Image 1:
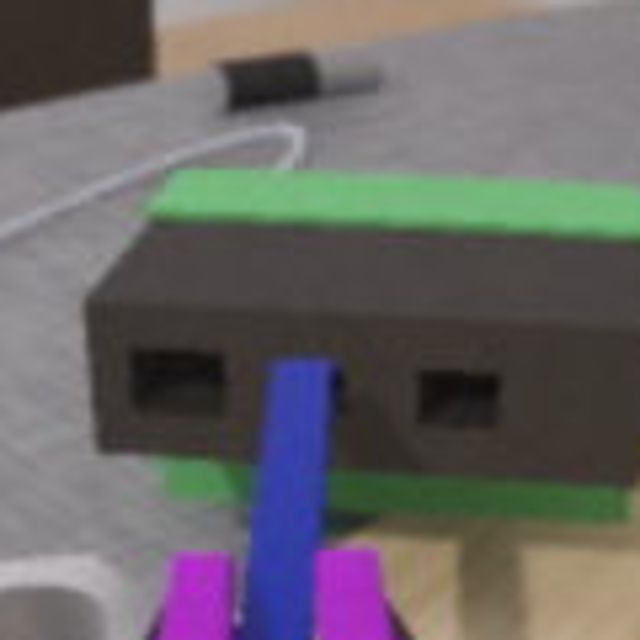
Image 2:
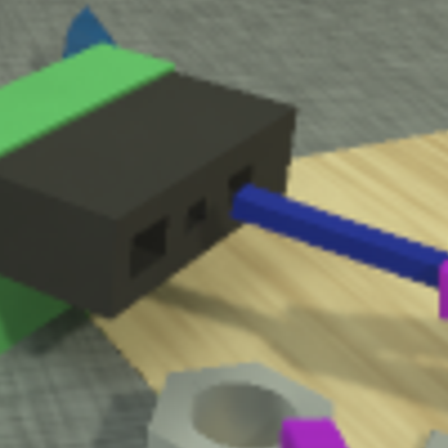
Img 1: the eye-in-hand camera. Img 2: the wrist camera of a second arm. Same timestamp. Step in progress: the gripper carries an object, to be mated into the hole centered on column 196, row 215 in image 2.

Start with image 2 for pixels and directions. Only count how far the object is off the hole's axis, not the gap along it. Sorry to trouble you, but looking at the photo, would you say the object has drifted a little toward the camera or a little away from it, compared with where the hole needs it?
toward
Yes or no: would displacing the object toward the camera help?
No
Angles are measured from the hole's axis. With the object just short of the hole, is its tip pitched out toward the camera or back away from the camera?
Out toward the camera
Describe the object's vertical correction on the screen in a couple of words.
Move it down
